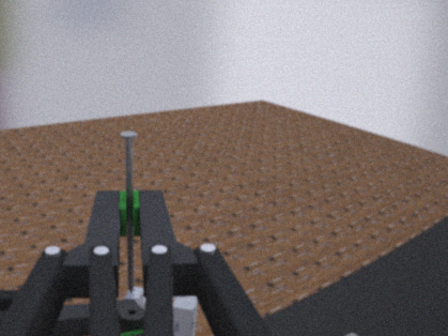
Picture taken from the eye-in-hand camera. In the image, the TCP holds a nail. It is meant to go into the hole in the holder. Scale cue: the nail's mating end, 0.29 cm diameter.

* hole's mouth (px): (131,311)
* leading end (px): (131,293)
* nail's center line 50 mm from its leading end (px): (129,193)
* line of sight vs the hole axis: 52 degrees
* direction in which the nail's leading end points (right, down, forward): [0.01, 0.96, 0.29]
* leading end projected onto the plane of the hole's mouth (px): (130,309)
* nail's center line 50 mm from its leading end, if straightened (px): (132,192)

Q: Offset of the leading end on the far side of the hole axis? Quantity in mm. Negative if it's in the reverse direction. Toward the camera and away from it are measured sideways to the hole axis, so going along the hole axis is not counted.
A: 1.8

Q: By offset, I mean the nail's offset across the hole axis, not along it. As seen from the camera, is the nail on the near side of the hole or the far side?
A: far

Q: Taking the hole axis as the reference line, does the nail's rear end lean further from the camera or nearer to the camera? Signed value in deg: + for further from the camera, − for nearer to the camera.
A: -1

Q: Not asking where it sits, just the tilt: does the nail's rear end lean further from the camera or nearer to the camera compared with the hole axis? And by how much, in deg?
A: nearer, 1 degree

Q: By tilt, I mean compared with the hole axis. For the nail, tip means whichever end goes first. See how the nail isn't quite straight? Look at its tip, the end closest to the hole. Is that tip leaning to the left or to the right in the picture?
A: Right

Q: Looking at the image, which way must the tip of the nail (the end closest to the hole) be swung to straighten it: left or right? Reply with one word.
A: left
